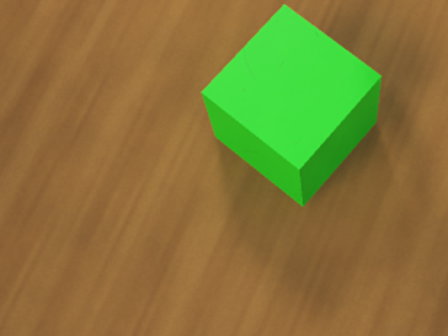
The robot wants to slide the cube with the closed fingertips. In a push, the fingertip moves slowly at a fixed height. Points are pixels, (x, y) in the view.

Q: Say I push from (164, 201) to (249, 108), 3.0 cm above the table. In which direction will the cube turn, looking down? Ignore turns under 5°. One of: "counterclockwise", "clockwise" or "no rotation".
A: clockwise
